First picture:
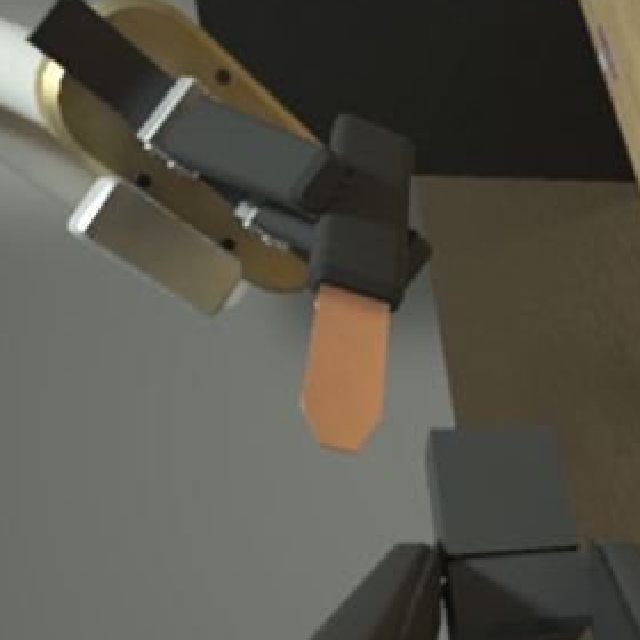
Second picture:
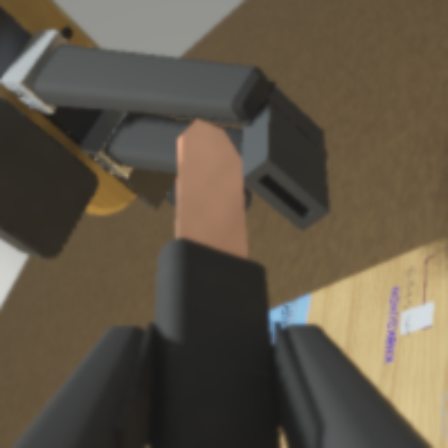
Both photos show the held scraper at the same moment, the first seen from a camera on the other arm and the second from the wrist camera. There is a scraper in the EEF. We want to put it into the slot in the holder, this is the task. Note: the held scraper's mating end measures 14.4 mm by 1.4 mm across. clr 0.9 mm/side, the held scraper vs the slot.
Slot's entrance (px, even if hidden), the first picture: (486, 441)
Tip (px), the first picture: (336, 448)
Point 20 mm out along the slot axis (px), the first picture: (471, 358)
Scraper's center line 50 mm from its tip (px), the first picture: (359, 257)
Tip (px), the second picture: (209, 125)
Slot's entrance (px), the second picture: (285, 196)
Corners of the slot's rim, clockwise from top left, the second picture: (257, 180), (266, 173), (312, 212), (303, 219)
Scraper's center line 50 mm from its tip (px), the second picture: (213, 310)
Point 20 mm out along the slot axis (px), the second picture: (285, 254)
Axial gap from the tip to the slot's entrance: 0.9 mm
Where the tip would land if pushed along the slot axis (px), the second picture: (210, 123)
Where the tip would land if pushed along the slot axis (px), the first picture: (337, 453)

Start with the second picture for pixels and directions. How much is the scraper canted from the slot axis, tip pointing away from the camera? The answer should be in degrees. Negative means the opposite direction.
-5

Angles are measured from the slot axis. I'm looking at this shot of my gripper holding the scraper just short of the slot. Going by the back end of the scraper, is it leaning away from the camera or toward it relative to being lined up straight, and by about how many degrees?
Away from the camera, 5°

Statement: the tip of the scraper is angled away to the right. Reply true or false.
false

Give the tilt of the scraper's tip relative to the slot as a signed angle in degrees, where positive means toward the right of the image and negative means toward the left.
-6°

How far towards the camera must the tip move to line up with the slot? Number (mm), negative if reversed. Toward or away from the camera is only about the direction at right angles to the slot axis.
-19.3

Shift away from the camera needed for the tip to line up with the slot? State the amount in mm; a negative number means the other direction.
19.3

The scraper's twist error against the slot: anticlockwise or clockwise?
The twist error is anticlockwise.

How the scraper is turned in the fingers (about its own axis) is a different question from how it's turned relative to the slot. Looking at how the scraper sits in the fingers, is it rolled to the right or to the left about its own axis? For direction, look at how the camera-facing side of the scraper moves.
Right

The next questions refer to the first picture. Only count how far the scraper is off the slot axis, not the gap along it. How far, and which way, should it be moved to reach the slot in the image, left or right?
26.6 mm right

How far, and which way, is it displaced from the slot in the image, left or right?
26.6 mm left

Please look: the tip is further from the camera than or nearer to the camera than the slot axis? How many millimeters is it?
Nearer, 2.1 mm

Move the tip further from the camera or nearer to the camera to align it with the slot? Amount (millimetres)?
Further, 2.1 mm
